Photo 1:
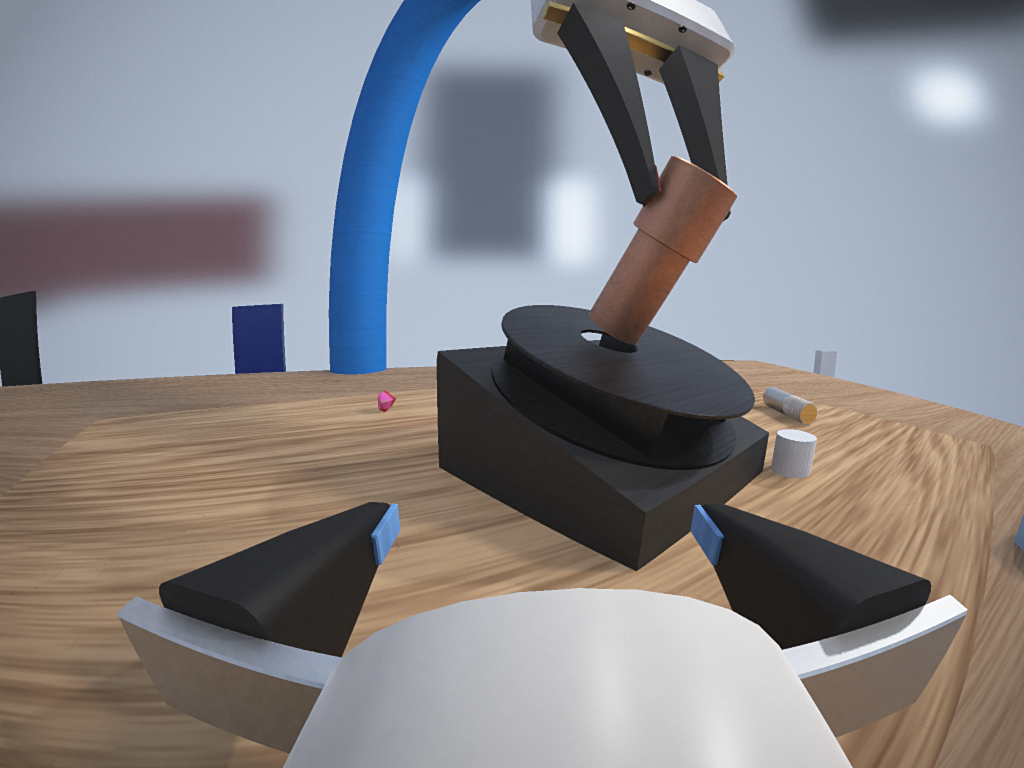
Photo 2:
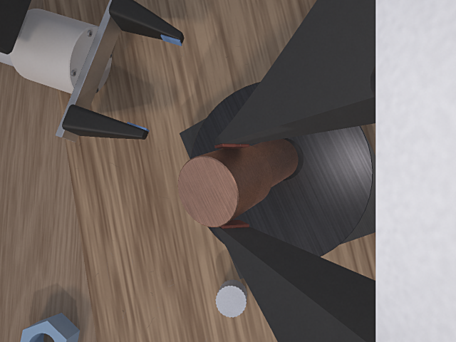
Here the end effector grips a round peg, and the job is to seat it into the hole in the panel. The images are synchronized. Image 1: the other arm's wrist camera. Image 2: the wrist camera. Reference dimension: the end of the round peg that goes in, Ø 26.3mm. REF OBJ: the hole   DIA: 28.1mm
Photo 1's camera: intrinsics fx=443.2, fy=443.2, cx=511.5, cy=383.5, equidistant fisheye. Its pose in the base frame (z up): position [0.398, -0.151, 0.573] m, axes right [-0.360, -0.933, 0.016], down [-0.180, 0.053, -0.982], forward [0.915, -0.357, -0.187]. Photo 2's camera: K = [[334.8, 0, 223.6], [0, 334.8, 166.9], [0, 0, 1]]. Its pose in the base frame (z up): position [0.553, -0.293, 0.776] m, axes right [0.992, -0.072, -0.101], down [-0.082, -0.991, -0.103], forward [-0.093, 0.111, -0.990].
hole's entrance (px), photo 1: (609, 340)
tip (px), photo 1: (613, 327)
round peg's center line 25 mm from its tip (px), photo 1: (641, 281)
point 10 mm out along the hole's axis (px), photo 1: (615, 320)
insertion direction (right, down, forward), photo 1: [-0.21, 0.89, 0.40]
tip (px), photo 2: (278, 158)
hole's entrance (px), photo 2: (281, 159)
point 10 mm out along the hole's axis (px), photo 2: (278, 159)
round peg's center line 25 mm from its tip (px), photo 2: (261, 166)
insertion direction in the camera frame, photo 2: [0.37, -0.02, 0.93]
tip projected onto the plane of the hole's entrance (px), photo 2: (280, 158)
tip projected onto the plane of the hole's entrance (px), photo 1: (609, 341)
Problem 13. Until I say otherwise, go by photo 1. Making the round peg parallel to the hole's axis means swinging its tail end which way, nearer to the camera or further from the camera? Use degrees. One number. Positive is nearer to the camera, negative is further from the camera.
-4
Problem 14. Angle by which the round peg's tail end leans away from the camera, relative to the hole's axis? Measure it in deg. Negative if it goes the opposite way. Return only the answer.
-4
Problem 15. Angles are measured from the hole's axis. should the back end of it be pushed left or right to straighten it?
left
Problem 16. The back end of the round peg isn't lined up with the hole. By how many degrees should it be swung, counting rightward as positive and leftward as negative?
-15°
